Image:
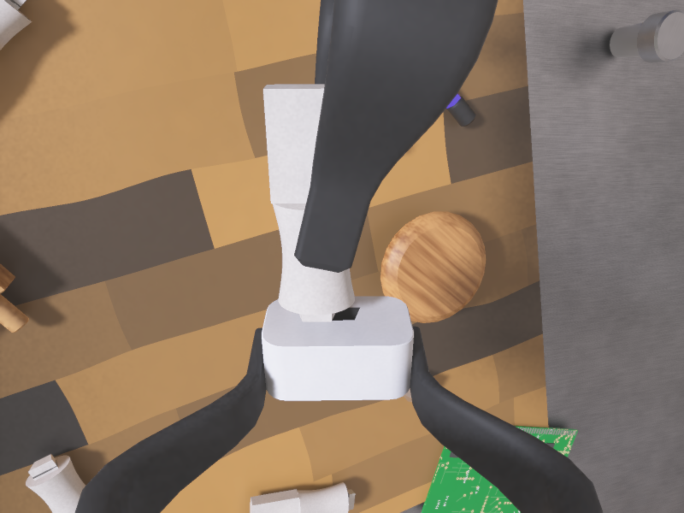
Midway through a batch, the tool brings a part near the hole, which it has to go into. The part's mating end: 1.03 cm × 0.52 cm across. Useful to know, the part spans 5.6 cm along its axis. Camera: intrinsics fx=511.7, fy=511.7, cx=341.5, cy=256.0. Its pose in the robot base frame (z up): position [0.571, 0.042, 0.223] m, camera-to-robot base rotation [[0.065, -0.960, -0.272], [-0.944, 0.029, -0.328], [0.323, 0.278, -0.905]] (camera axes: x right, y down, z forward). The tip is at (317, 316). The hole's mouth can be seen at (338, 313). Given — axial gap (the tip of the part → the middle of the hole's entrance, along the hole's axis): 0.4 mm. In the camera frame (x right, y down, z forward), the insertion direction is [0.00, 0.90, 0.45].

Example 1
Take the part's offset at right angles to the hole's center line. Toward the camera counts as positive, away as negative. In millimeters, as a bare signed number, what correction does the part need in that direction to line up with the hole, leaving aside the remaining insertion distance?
-1.6
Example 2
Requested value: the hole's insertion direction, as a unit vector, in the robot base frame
[-0.98, -0.12, -0.15]
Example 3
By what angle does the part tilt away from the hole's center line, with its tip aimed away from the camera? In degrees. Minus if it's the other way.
0
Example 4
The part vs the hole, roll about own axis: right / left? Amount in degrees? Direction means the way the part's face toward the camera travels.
0°
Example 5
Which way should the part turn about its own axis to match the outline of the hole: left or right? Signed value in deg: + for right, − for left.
0
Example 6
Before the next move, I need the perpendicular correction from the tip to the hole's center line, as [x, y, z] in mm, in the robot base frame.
[0.7, -5.6, 0.0]
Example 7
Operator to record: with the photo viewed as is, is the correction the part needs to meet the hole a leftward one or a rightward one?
Rightward
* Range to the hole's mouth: 13.2 cm
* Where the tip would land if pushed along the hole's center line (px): (317, 317)
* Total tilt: 0°
